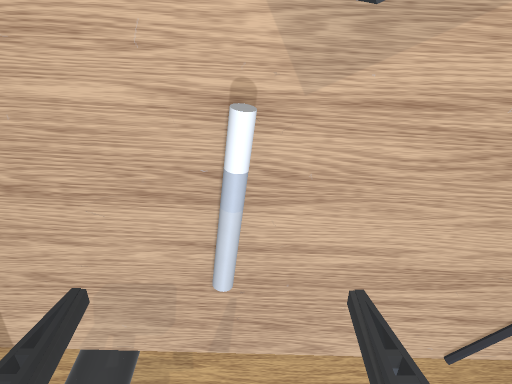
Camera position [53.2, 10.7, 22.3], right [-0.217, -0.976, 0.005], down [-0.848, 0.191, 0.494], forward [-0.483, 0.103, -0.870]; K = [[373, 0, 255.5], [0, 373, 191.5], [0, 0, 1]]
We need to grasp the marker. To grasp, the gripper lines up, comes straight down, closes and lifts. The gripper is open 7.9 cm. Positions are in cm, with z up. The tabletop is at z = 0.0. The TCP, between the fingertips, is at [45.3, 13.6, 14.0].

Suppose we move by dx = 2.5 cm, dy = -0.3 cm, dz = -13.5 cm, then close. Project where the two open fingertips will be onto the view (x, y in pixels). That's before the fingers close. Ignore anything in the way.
[164, 93] and [298, 95]

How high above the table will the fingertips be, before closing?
0.4 cm

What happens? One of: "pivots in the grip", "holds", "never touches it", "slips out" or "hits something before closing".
never touches it

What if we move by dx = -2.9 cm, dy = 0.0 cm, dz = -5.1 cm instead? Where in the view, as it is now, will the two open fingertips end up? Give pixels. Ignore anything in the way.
[158, 259] and [329, 260]

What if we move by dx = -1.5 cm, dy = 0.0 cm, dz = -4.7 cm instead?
[145, 239] and [327, 240]
